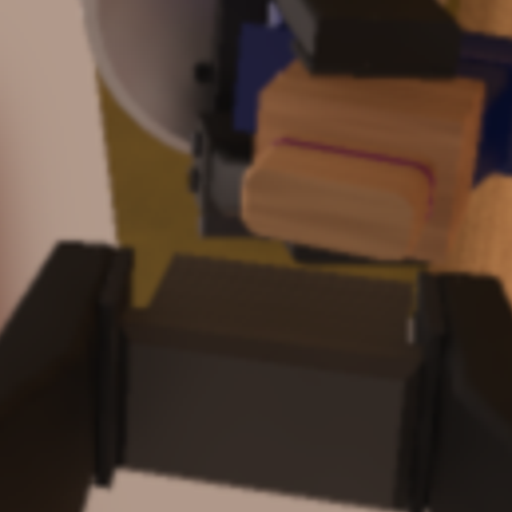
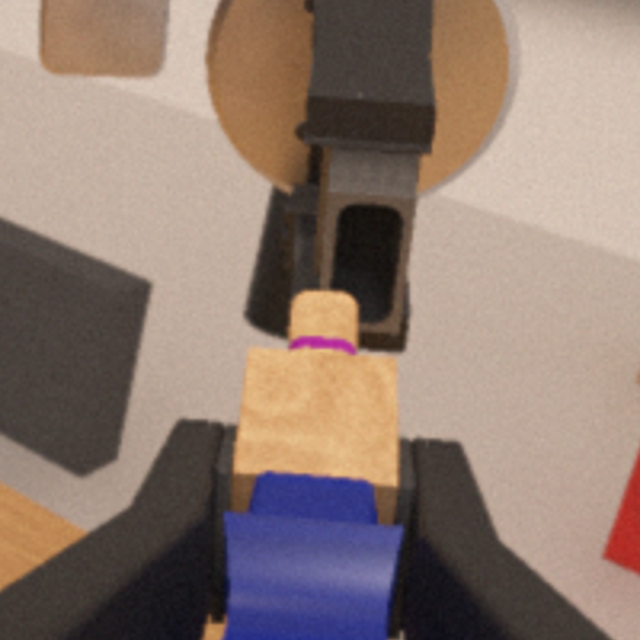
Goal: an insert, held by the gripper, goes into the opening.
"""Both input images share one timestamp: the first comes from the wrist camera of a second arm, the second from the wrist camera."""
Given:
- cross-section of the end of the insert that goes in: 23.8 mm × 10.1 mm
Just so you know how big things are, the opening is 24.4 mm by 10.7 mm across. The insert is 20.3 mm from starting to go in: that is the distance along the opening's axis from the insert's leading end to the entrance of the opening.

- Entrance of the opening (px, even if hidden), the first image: (288, 323)
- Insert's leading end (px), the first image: (325, 214)
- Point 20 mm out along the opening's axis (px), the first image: (306, 258)
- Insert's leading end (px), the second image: (322, 342)
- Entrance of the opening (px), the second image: (365, 265)
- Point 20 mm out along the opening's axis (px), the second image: (363, 335)
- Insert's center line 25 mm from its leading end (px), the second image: (315, 466)
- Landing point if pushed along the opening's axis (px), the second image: (327, 271)
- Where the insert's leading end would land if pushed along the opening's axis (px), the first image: (309, 277)
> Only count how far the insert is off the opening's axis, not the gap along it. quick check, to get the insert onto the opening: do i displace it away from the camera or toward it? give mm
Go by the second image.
toward the camera, 1.7 mm
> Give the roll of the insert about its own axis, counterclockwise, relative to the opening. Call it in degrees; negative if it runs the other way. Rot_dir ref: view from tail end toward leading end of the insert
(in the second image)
1
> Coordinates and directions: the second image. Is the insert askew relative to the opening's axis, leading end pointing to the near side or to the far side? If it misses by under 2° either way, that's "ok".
Near side
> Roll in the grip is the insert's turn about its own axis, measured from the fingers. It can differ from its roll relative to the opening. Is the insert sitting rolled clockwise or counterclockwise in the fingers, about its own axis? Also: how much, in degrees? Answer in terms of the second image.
0°
